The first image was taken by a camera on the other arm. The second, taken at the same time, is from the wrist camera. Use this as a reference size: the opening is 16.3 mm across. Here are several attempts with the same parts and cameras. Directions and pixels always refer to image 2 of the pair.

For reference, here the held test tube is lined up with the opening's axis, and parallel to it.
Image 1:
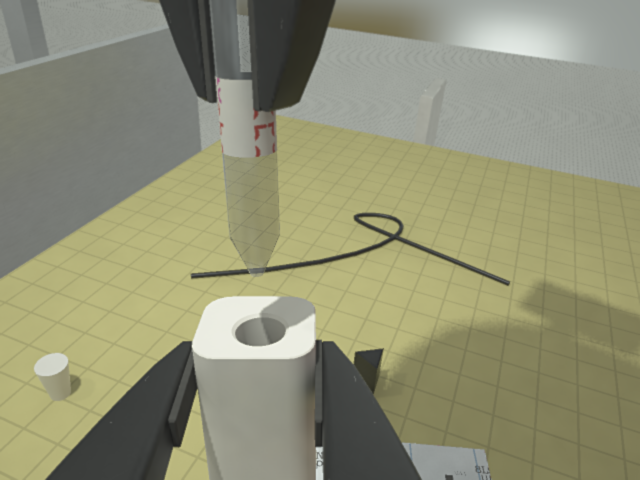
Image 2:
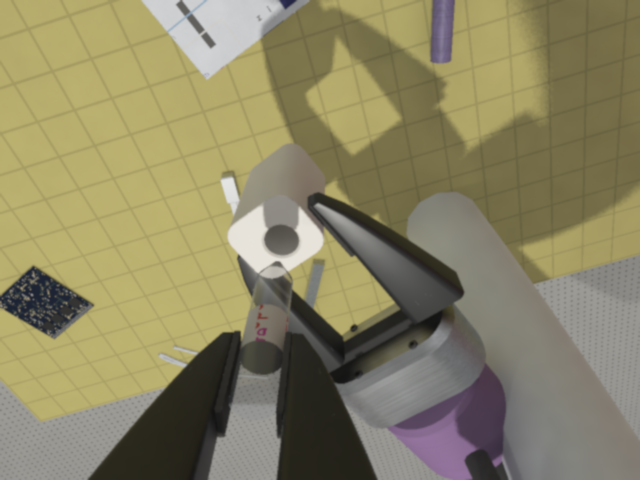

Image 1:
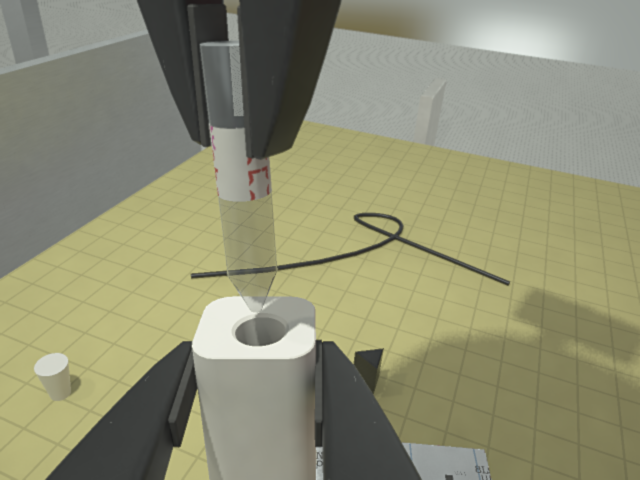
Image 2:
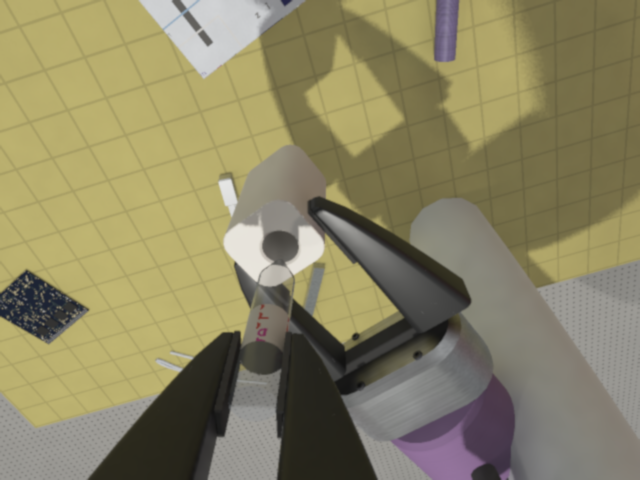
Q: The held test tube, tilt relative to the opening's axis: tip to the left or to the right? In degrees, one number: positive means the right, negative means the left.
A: 1

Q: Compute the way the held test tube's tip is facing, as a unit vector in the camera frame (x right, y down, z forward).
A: [0.04, -0.50, 0.86]

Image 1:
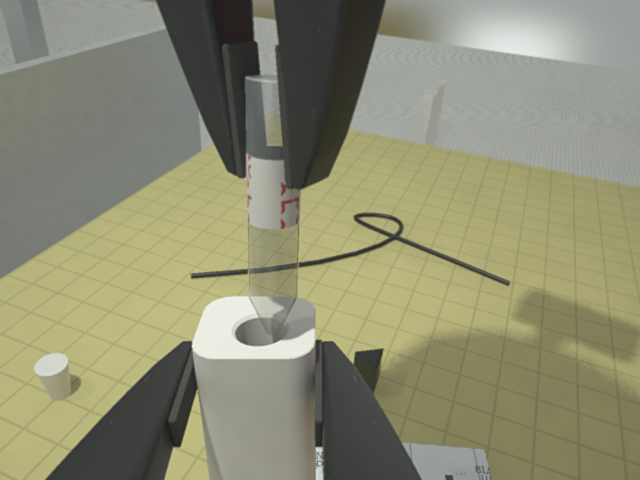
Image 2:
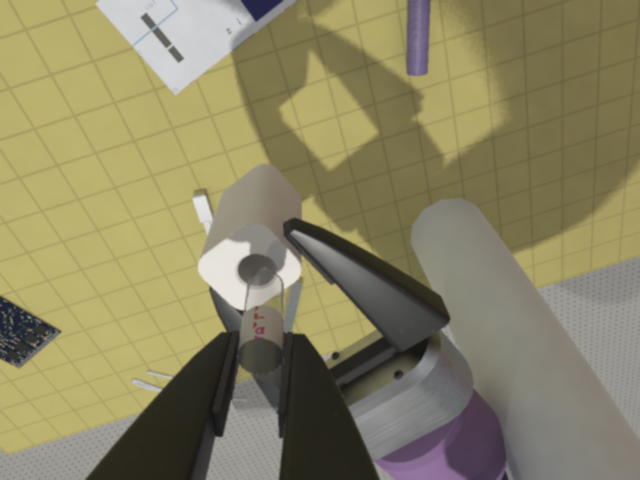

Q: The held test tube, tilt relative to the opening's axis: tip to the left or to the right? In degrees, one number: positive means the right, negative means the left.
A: -1

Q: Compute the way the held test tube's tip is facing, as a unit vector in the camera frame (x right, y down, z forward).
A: [-0.06, -0.44, 0.90]

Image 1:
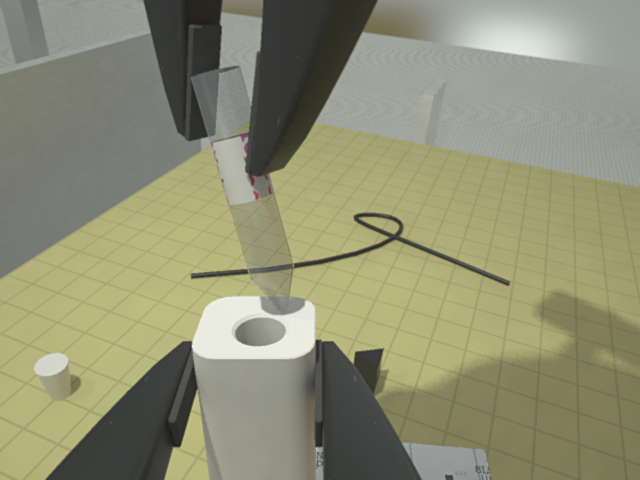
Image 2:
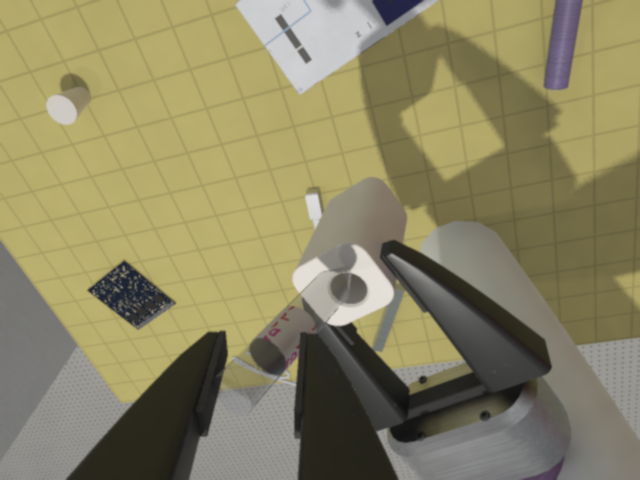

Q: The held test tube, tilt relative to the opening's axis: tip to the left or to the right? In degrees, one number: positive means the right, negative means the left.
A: 16

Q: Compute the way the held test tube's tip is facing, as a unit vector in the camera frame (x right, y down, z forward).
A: [0.49, -0.45, 0.75]
